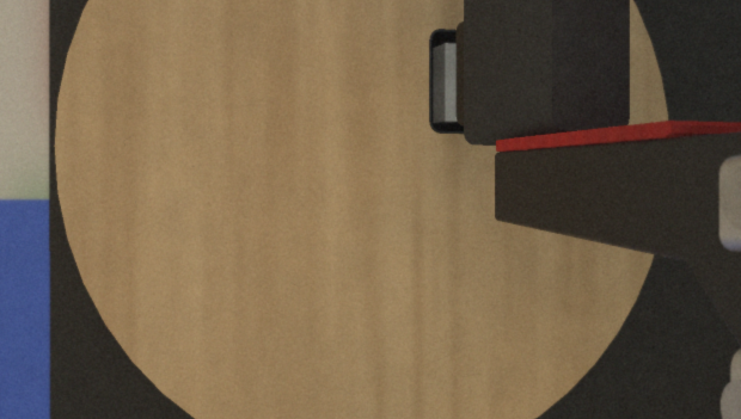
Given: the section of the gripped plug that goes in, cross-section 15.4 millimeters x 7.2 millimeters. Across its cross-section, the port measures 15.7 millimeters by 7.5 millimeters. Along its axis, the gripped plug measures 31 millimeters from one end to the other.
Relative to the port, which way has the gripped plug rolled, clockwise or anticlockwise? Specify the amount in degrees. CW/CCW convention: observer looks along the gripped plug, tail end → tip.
0°
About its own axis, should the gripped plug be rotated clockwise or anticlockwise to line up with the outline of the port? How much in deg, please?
0°
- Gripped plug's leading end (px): (478, 74)
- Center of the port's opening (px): (453, 81)
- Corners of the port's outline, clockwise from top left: (431, 30), (475, 33), (475, 131), (431, 130)
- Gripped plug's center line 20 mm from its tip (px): (545, 54)
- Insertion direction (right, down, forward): [-0.28, 0.00, 0.96]
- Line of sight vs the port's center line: 24°
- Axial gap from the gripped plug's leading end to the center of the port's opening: 9 mm
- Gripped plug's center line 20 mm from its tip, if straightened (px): (545, 54)
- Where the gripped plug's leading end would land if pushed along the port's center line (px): (453, 81)
